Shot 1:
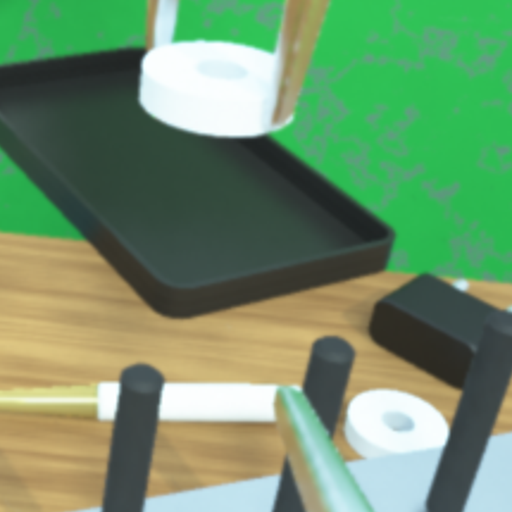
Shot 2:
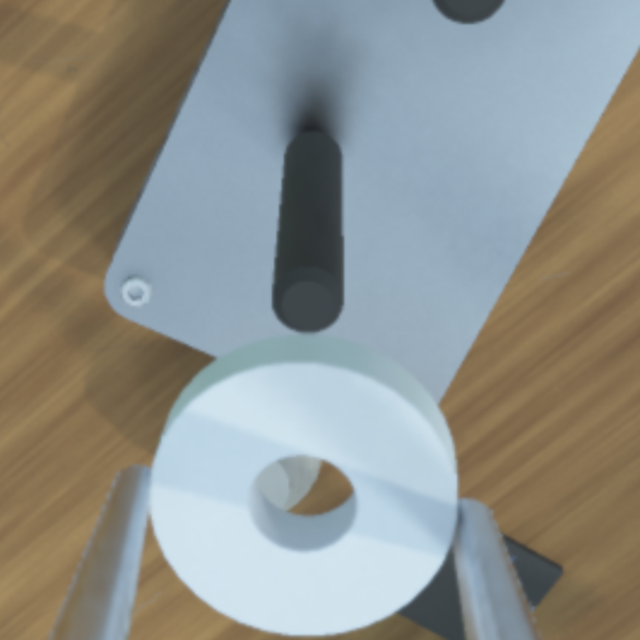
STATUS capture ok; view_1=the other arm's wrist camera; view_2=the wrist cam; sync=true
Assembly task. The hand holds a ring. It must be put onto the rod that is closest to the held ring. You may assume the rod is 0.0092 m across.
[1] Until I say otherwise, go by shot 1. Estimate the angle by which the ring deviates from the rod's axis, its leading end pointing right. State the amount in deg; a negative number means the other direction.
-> +1.2
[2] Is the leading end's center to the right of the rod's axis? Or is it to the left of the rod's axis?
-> Right
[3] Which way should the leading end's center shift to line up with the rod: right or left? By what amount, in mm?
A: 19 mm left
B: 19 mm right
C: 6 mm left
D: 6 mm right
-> C
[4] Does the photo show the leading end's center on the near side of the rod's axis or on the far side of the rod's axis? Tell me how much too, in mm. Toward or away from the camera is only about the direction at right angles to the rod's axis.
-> 6 mm to the far side
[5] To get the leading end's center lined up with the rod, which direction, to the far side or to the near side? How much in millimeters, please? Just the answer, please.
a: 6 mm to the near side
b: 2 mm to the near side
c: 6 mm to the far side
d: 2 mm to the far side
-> a
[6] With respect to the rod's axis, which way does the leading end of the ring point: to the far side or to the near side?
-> Near side
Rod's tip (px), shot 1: [143, 372]
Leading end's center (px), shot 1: [216, 104]
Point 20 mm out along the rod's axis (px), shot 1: [155, 291]
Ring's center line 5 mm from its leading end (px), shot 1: [219, 78]
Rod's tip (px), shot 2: [307, 304]
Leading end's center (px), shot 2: [306, 469]
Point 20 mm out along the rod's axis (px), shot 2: [304, 373]
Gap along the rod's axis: 58 mm
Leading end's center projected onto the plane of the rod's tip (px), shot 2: [314, 244]
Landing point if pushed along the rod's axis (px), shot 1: [173, 359]
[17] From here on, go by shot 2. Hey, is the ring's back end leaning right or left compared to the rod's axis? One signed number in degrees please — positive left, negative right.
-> +2.4
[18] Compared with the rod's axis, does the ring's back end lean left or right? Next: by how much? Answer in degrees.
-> 2.4° left
